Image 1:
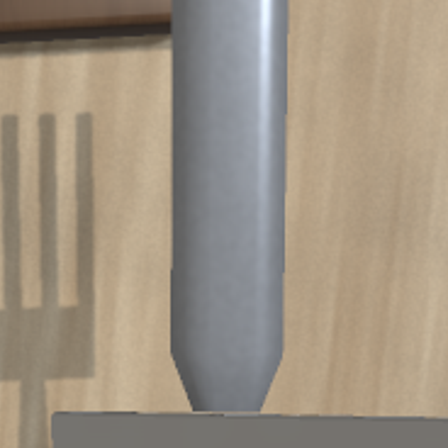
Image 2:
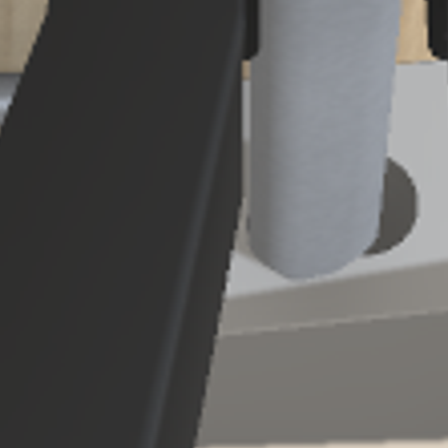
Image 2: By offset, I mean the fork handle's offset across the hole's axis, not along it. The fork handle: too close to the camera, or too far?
Too close
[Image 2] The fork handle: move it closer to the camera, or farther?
Farther
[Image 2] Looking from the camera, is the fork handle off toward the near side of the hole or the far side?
Near side
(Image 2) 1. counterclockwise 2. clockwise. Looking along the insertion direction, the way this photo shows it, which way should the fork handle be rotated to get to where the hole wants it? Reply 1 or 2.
2
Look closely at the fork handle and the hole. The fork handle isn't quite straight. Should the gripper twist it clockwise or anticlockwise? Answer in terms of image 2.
clockwise
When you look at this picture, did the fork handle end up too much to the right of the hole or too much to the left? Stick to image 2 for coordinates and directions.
left
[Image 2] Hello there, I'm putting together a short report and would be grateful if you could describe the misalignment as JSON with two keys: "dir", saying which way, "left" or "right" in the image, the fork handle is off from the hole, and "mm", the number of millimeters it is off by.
{"dir": "left", "mm": 1.4}
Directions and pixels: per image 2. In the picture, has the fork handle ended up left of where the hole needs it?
Yes
